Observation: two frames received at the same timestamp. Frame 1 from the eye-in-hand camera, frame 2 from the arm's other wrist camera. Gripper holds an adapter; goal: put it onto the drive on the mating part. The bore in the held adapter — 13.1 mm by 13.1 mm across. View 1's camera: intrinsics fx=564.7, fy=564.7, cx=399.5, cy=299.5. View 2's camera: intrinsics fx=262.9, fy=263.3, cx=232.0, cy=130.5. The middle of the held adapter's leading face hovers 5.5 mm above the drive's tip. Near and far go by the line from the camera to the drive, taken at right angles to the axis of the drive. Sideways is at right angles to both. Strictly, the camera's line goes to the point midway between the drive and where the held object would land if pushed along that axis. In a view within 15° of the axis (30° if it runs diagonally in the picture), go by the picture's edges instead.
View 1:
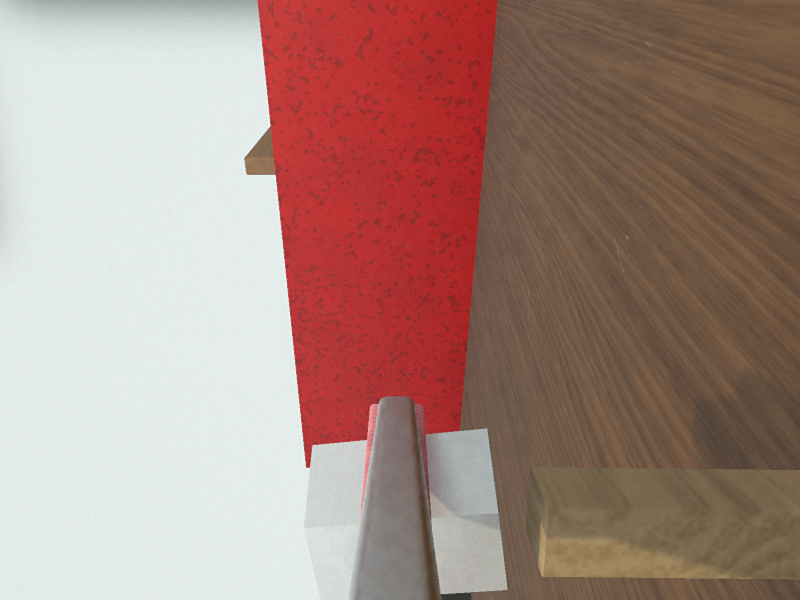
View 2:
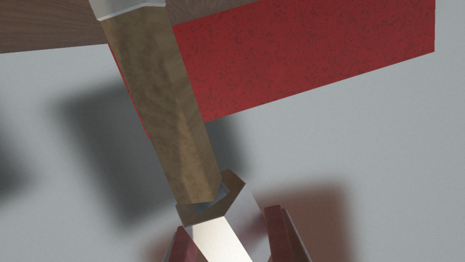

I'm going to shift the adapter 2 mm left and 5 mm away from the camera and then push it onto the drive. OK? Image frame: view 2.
Not yet. That move goes the wrong way. Swing the adapter's tail end 10° left, pivoting on its leading end. Turn it 34° counterclockwise, as seen from its tail end. Shift the adapter 2 mm left and 5 mm towards the camera. Then push it straight on.
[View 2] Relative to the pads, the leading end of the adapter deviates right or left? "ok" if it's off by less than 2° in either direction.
Left
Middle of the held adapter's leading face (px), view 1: (497, 501)
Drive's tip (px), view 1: (536, 519)
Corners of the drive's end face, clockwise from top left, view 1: (529, 465), (548, 507), (543, 579), (525, 529)
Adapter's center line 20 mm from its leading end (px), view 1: (385, 510)
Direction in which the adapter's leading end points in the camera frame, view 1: [0.99, -0.12, -0.12]
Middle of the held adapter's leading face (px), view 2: (208, 194)
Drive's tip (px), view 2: (200, 190)
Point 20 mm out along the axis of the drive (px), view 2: (217, 236)
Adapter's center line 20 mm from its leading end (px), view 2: (232, 232)
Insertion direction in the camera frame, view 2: [-0.26, -0.89, -0.36]
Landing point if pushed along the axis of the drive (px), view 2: (204, 181)
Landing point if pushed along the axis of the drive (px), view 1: (529, 501)
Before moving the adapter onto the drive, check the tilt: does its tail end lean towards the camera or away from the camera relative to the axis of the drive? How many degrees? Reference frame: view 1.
9° away
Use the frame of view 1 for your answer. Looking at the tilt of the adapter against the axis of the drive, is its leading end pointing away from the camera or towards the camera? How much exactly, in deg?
9° towards
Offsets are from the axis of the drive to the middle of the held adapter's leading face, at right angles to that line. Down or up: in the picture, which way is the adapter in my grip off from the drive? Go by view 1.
up
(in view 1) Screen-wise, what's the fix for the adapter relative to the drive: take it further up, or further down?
Take it further down on the screen.
